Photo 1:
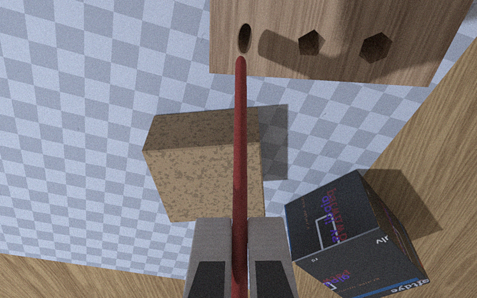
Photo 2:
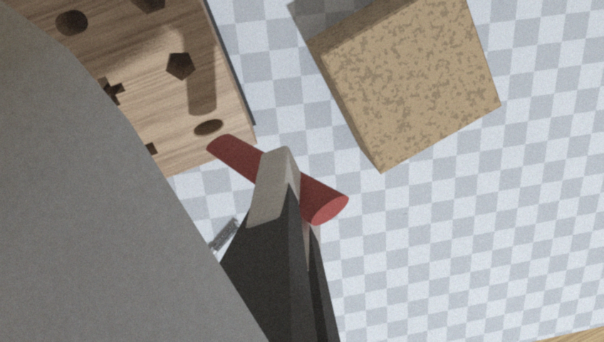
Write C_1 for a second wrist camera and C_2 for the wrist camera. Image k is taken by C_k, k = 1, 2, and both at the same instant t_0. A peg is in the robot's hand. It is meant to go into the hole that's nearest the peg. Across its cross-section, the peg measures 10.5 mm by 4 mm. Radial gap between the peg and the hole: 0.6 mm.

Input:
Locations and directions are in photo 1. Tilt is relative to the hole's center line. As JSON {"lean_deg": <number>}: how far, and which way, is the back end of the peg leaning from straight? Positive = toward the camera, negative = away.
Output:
{"lean_deg": -19}
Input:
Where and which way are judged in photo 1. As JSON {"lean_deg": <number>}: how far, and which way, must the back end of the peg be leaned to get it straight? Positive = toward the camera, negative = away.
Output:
{"lean_deg": 19}
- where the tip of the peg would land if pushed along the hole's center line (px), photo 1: [240, 47]
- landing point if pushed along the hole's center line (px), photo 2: [217, 127]
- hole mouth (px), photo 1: [245, 39]
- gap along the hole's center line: 16 mm
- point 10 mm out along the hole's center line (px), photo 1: [245, 50]
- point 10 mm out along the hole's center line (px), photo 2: [208, 136]
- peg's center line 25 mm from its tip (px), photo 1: [240, 127]
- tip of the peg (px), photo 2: [218, 142]
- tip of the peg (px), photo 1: [240, 67]
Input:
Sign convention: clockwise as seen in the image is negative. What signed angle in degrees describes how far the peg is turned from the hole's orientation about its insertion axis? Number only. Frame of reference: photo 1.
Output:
5
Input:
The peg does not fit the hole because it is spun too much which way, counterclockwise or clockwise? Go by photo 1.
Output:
counterclockwise
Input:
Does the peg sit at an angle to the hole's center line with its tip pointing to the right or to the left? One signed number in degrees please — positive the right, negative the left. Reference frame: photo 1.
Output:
1
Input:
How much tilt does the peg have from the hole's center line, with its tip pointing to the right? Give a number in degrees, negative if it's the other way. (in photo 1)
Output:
1
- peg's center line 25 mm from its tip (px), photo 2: [245, 158]
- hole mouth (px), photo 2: [208, 127]
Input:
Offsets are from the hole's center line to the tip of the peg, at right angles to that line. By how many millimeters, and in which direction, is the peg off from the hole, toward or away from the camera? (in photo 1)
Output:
3 mm away from the camera
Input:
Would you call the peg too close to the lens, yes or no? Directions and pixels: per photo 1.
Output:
No
